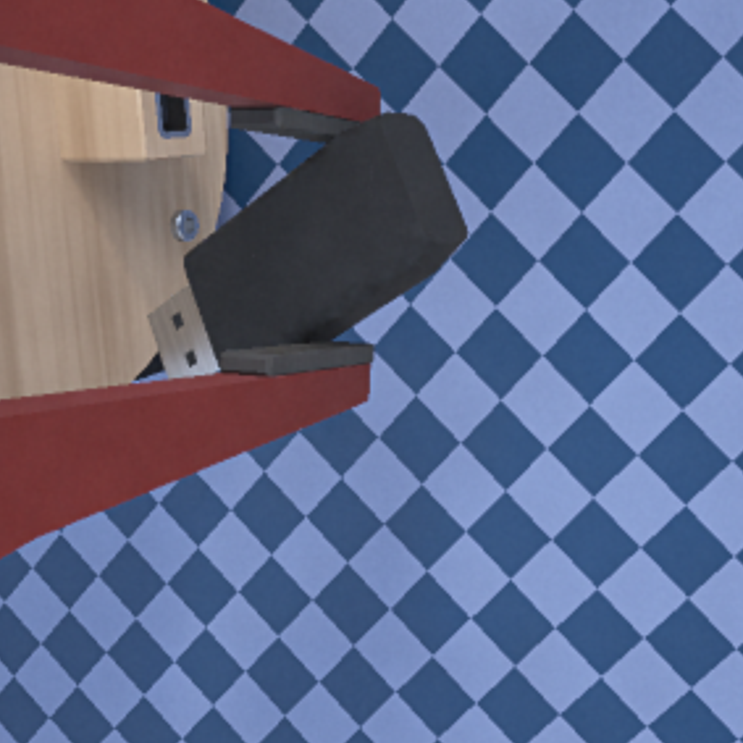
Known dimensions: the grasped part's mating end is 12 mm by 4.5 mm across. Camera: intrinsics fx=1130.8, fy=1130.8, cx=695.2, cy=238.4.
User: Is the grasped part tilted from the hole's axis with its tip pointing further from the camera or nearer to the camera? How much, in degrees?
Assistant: further, 14°
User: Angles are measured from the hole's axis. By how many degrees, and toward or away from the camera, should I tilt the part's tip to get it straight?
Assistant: 14 degrees, toward the camera.
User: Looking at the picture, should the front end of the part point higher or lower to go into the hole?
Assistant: higher
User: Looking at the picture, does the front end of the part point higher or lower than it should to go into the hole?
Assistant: lower
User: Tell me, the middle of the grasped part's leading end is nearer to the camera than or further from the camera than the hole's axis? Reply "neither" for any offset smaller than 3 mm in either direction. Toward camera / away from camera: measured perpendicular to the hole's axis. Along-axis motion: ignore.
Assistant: nearer
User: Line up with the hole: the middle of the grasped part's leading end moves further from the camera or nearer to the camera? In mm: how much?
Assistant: further, 8.7 mm
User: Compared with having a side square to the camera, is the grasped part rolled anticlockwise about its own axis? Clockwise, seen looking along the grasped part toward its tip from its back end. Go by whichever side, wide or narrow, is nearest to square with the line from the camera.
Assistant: no
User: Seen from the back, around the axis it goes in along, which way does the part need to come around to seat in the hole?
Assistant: Counterclockwise
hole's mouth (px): (171, 87)
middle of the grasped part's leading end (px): (175, 355)
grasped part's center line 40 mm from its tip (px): (369, 216)
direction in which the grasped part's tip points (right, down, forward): [-0.77, 0.45, 0.46]
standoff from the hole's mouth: 8.0 mm
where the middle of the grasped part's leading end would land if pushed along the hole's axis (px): (125, 353)
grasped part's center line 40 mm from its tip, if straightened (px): (450, 367)
